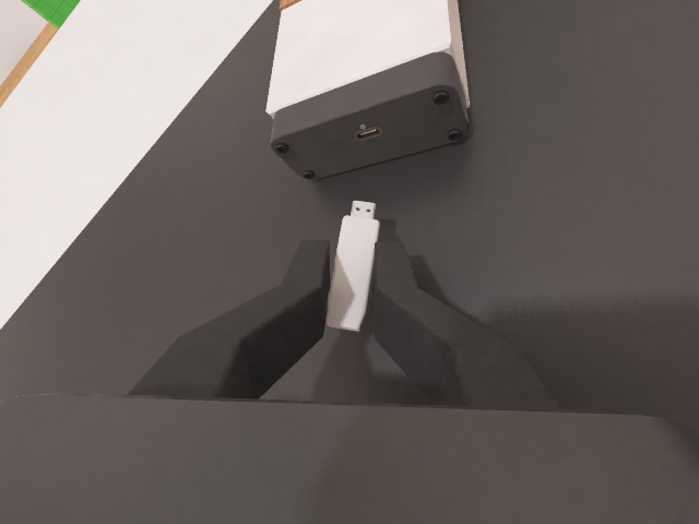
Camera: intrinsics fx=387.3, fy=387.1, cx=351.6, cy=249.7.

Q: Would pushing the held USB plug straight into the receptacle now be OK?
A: No. Swing the held USB plug's back end 8 deg right and 4 deg towards the camera, pivoting on its tip. Roll it 26 deg counterclockwise, as seen from its back end. Shift the held USB plug 1 mm right and 1 mm away from the camera. Then push it straight in.
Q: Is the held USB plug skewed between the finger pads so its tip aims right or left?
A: right
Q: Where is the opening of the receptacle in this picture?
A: [368, 133]
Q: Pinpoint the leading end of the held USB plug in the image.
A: [364, 202]
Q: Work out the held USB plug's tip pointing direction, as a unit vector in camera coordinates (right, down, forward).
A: [0.16, -0.93, 0.33]
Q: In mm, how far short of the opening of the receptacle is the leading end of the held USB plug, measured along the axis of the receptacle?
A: 31 mm
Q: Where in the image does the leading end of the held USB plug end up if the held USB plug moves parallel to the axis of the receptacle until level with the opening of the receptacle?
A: [366, 132]
